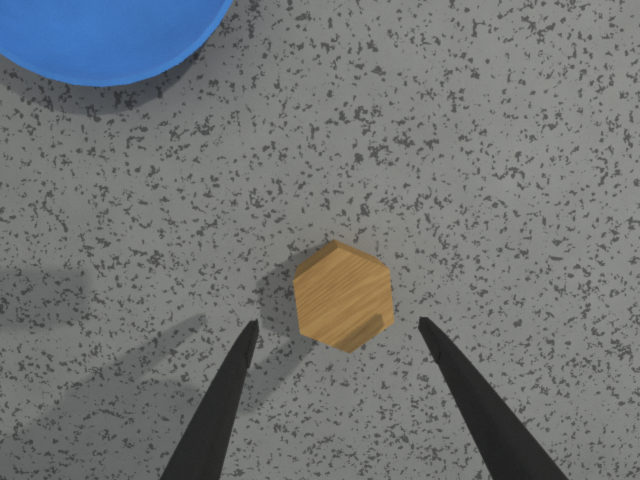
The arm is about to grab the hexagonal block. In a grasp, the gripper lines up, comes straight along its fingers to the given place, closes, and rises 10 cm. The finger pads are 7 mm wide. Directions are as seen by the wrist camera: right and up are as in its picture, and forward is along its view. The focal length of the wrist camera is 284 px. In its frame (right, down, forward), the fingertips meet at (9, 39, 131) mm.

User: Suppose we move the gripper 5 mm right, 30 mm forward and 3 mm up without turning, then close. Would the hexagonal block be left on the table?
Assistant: No.

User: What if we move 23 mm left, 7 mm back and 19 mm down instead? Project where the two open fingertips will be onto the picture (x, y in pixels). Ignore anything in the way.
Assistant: (203, 374) and (372, 370)

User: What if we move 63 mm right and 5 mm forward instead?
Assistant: (392, 322) and (545, 319)
